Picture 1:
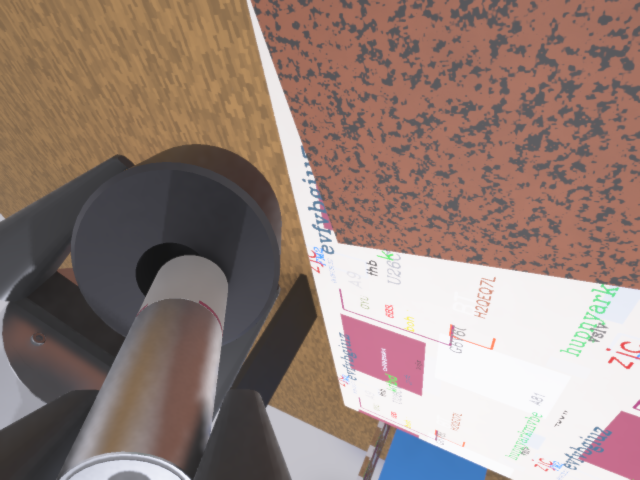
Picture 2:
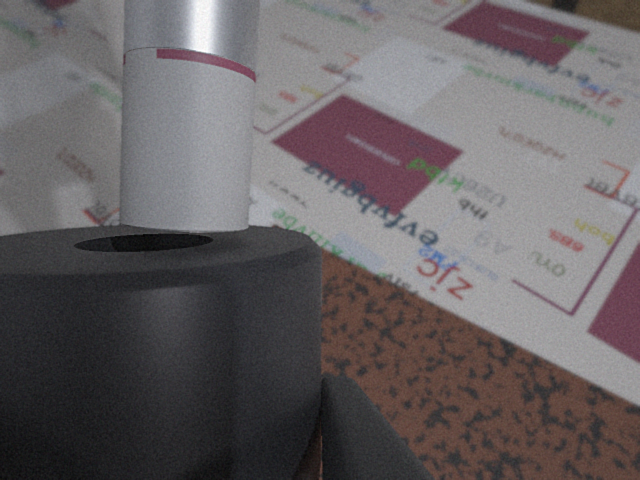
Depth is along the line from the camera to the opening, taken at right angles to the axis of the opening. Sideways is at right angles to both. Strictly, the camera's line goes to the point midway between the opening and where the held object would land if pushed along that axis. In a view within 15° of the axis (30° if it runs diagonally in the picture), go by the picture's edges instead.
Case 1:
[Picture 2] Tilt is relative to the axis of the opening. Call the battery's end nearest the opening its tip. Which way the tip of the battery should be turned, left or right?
It should be turned to the right.

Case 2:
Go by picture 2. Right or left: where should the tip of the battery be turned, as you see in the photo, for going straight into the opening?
right

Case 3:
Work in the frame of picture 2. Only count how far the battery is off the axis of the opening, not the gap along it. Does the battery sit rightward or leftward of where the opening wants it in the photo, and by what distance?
Rightward, 6.3 mm
